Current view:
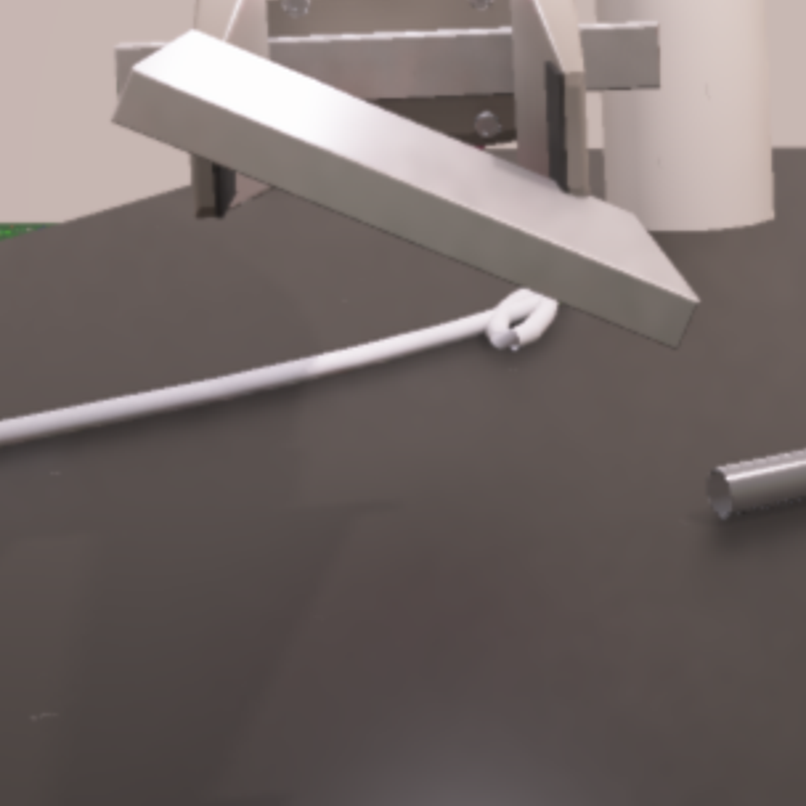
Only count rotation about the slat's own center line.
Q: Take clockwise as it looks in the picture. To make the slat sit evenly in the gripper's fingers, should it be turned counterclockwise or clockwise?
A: counterclockwise
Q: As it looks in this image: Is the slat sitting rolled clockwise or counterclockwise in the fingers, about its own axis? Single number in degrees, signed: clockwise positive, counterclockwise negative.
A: +26
